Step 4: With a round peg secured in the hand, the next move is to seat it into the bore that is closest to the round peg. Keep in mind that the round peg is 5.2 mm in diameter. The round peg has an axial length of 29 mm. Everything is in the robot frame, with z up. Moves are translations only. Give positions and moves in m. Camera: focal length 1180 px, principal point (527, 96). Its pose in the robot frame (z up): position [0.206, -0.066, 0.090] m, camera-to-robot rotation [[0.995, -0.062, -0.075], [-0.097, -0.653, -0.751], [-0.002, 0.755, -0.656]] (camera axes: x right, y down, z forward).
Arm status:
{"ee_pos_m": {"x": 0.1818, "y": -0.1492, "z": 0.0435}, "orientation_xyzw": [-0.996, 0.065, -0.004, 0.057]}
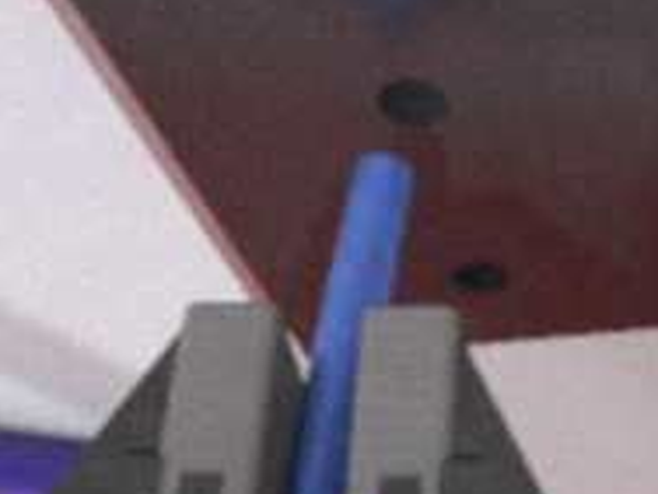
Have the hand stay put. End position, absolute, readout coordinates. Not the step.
{"x": 0.1818, "y": -0.1492, "z": 0.0435}

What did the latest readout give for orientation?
[-0.996, 0.065, -0.004, 0.057]
